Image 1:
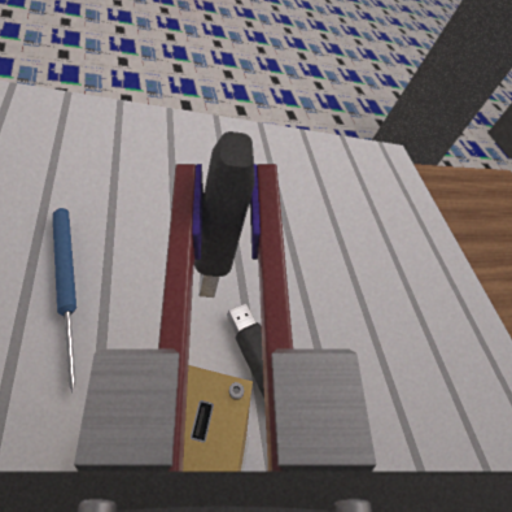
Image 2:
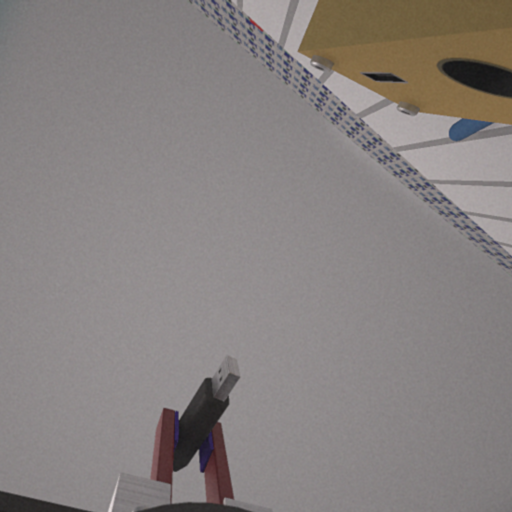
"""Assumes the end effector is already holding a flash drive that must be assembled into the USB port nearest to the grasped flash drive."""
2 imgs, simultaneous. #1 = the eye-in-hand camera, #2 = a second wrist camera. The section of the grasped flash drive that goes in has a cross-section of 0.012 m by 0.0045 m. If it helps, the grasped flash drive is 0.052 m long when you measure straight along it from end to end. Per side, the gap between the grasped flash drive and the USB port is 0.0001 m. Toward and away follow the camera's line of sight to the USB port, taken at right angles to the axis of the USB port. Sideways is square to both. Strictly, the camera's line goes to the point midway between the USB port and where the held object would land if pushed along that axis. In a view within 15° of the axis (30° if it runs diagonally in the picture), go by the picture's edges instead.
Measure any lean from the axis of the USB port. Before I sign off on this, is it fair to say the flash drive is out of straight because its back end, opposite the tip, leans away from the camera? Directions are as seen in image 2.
No

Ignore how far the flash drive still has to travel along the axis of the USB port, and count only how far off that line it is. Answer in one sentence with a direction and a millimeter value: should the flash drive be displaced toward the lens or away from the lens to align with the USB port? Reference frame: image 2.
It should be displaced 5 mm away from the lens.

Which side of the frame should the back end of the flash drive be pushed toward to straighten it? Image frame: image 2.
Right

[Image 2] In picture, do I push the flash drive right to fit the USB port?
No

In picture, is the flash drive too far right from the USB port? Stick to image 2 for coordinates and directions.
Yes

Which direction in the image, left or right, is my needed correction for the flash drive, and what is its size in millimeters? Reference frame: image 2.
Left, 1 mm
